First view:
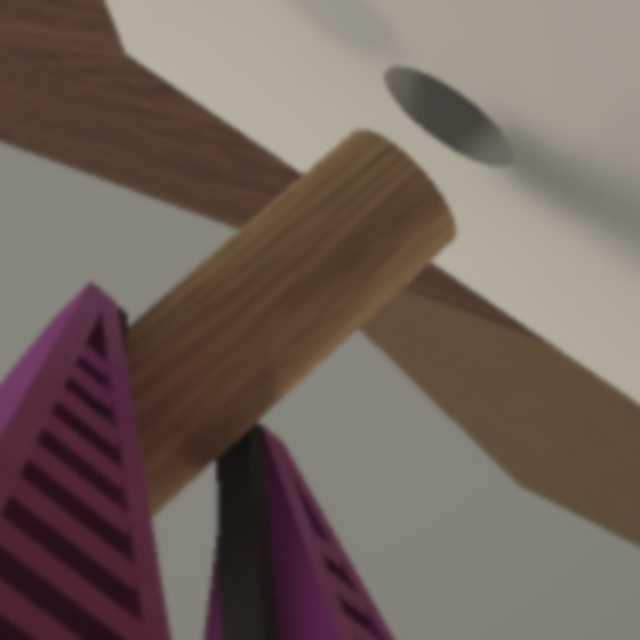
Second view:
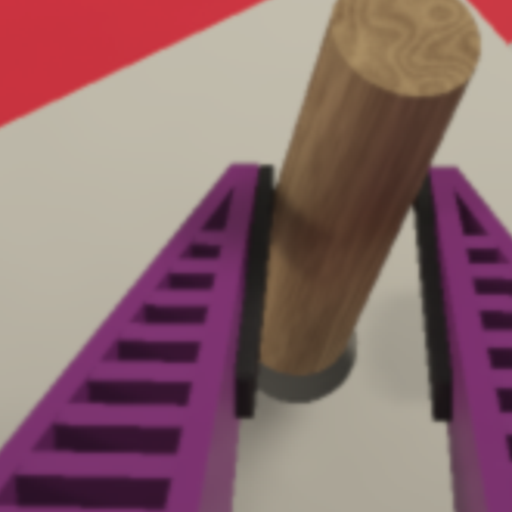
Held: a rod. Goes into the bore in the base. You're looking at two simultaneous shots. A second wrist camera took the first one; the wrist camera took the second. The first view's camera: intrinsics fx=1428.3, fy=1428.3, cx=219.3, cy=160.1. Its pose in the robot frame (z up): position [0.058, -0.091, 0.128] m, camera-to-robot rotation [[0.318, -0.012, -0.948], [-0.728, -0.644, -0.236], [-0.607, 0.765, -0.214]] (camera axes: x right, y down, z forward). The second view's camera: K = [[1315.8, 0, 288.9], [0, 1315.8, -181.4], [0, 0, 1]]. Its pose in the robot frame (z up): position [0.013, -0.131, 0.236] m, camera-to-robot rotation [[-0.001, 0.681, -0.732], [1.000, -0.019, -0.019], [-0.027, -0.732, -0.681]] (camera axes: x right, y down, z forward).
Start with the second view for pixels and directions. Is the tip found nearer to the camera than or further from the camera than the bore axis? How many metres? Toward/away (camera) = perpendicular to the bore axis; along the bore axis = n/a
Nearer, 0.0007 m

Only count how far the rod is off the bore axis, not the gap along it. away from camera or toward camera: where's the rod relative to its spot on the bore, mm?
toward camera, 0.7 mm

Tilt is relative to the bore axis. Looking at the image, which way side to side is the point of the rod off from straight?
Left

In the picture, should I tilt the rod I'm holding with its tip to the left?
No
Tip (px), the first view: (401, 186)
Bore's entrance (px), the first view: (447, 117)
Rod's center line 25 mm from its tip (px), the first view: (194, 372)
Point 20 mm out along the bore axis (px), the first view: (317, 290)
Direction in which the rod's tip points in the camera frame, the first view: [0.74, -0.62, 0.27]
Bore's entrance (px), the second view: (297, 343)
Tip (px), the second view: (294, 317)
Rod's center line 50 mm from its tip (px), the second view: (395, 60)
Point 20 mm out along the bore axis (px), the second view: (293, 258)
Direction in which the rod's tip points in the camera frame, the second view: [-0.17, 0.71, 0.68]
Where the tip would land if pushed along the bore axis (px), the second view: (296, 349)
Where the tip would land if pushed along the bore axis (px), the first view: (453, 118)

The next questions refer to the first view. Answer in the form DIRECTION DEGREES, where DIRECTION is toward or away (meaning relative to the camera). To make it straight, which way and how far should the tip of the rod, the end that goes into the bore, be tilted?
toward 5
